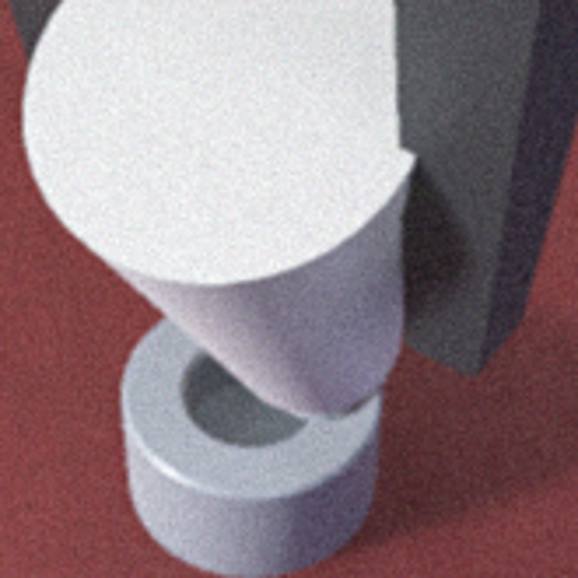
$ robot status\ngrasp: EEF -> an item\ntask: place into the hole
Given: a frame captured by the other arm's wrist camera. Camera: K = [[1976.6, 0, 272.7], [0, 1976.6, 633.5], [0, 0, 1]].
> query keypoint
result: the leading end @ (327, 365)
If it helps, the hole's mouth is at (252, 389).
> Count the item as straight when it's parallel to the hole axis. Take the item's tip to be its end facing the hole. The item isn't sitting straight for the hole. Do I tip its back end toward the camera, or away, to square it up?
Away
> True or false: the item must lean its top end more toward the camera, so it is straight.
False
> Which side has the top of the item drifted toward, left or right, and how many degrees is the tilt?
Left, 10°
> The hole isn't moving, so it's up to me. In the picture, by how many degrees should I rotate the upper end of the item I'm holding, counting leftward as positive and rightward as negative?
-10°
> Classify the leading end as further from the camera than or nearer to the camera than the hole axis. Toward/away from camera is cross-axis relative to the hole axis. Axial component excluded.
Nearer
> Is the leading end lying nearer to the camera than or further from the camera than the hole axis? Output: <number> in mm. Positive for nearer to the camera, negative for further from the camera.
+4
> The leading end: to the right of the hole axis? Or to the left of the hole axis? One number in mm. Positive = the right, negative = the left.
+7
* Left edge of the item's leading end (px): (270, 368)
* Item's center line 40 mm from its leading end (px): (247, 147)
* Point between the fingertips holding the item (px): (287, 258)
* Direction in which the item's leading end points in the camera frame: [0.17, 0.26, 0.95]
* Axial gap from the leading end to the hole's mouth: 10 mm
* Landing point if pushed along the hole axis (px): (324, 428)
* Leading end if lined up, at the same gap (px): (252, 325)
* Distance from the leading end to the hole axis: 8 mm
